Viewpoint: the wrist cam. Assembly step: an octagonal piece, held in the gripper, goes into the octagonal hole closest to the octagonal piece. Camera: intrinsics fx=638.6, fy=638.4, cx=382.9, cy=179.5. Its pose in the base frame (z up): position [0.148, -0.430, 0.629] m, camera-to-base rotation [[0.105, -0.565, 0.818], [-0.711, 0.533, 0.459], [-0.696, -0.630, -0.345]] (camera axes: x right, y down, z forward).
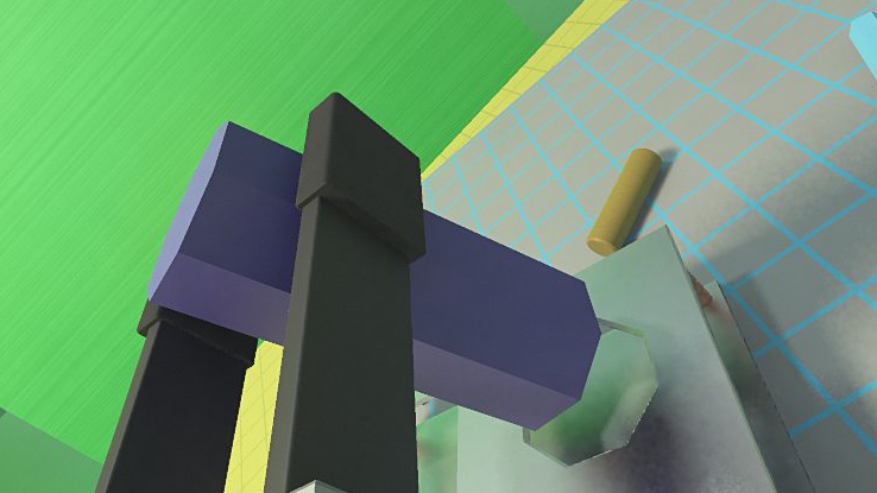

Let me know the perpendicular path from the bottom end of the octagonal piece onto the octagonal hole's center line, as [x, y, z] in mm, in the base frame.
[0.6, 1.1, 0.0]
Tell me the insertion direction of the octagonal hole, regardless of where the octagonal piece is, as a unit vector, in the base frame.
[0.00, 0.00, -1.00]
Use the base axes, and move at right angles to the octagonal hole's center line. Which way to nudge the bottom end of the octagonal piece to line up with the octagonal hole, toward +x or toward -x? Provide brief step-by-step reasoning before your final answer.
Move toward the bottom of the picture ≈ 0.6 mm, along [-0.52, 0.85, 0.00]
Move further from the camera ≈ 1.1 mm, along [0.85, 0.52, 0.00]
x: 0.6 × -0.52 + 1.1 × 0.85 = 0.6 mm
Answer: +x
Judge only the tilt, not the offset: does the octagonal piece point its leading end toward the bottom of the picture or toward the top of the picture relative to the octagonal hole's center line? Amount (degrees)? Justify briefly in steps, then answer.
Leading end at [541, 347]
50 mm back along its center line: [373, 281]
If it were straight, that would be at [408, 230]
The difference has a component of 61.5 px toward the bottom of the picture
At about 4.35 px/mm, that's 61.5 / 4.35 = 14.1 mm
Its tail end leans asin(14.1 / 50) = 16° that way, so its leading end points toward the top of the picture
Answer: 16° up
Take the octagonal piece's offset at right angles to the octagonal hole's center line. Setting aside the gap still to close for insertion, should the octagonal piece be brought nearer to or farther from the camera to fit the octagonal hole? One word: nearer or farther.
farther
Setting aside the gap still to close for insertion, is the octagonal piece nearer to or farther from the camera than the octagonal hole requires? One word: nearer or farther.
nearer
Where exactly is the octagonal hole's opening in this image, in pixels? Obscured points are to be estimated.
[582, 387]
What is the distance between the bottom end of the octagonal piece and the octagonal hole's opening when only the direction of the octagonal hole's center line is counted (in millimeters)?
20.0
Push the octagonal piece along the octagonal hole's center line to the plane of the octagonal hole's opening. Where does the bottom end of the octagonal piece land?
[586, 387]
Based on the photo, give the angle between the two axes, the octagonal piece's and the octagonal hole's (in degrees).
16
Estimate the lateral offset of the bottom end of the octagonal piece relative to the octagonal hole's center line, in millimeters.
1.3
